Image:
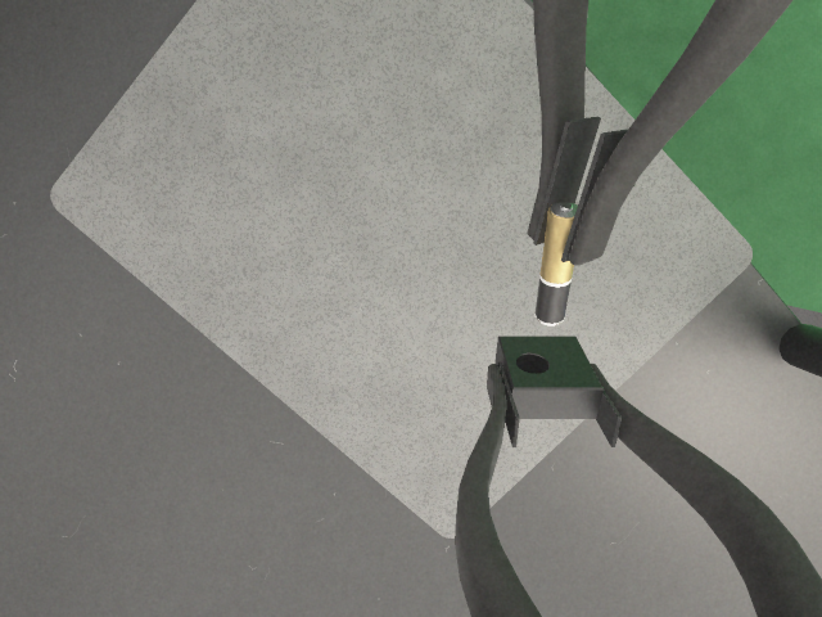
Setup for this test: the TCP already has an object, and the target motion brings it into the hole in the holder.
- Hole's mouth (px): (532, 363)
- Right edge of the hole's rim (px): (548, 366)
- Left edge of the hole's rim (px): (516, 360)
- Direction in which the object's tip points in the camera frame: [0.07, 0.76, 0.64]

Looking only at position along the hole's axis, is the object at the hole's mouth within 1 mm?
No
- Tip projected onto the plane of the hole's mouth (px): (538, 379)

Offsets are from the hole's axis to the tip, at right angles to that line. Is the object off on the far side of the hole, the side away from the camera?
No

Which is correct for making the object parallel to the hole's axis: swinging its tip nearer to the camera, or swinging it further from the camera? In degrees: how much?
10° nearer

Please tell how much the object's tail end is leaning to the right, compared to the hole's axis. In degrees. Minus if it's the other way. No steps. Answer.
-1
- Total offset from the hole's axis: 11 mm
